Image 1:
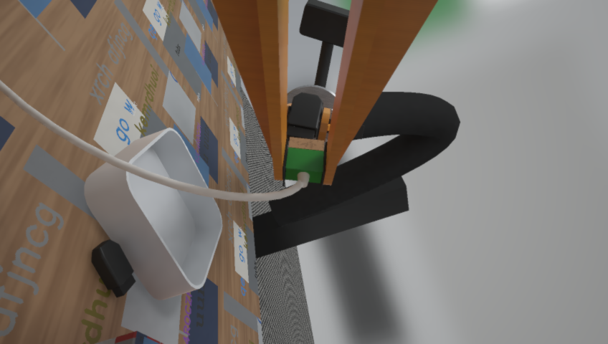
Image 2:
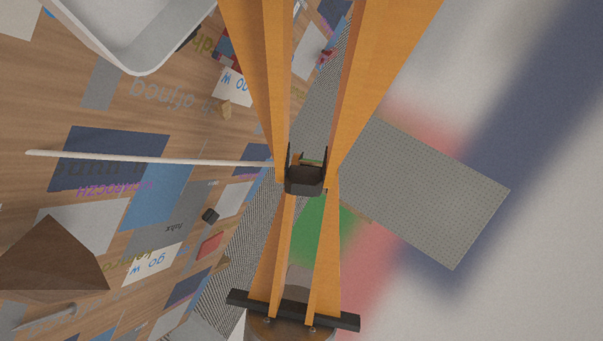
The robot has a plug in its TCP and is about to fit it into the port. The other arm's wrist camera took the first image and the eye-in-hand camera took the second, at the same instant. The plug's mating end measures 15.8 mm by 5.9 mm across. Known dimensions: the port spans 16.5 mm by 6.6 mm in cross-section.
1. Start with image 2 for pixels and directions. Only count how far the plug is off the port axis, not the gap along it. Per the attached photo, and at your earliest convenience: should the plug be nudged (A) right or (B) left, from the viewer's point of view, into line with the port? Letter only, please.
A

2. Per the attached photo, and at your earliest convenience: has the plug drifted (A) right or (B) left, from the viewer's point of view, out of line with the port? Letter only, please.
B

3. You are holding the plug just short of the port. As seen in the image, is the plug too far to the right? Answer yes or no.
No

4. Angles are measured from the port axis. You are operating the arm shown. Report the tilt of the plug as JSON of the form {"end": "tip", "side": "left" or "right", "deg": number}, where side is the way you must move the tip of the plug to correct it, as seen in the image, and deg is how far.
{"end": "tip", "side": "right", "deg": 4}

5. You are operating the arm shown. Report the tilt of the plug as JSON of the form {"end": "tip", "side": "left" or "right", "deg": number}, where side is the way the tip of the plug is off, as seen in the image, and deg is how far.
{"end": "tip", "side": "left", "deg": 4}

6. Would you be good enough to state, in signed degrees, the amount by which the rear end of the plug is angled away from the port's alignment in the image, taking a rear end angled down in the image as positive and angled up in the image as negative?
+10°

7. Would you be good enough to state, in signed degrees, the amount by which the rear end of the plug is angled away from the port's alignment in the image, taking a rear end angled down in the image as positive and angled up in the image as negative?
+10°

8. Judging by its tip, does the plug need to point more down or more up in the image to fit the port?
down
